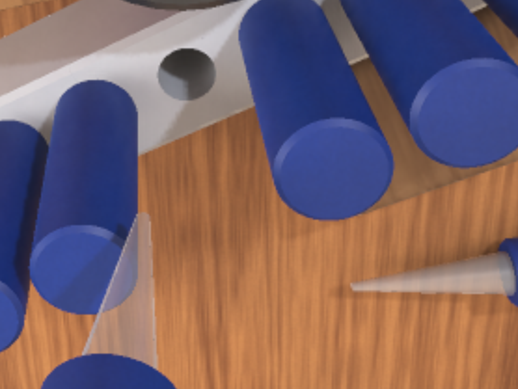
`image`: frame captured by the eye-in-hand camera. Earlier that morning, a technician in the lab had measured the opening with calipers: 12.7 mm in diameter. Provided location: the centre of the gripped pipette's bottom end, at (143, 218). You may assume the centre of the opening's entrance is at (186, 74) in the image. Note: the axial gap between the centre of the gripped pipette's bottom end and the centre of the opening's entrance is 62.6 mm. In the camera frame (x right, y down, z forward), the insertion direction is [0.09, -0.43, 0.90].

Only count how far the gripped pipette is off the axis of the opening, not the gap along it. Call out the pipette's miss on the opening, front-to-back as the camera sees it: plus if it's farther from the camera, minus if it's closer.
-2.8 mm
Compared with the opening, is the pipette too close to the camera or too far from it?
Too close
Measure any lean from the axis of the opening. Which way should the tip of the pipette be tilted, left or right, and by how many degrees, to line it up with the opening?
Left, 5.8 degrees
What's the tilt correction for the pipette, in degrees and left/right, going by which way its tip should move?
5.8° left
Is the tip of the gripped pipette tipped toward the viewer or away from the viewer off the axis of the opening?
Toward
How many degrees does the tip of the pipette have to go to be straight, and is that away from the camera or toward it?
2.0°, away from the camera
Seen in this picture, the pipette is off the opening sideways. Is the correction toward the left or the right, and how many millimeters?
Toward the right, 9.8 mm
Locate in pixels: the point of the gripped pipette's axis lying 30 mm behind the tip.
(122, 342)
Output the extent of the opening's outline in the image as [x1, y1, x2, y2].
[157, 48, 216, 100]
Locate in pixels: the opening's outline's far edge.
(188, 100)
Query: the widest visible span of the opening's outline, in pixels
58 px
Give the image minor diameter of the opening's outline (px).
52 px
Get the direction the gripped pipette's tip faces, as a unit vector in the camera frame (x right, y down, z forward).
[0.18, -0.47, 0.86]
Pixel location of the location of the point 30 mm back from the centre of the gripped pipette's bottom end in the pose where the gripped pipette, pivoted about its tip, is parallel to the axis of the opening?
(144, 336)
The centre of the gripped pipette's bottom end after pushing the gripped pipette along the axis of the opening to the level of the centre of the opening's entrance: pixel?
(141, 65)
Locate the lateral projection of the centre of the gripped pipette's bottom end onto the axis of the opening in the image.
(204, 230)
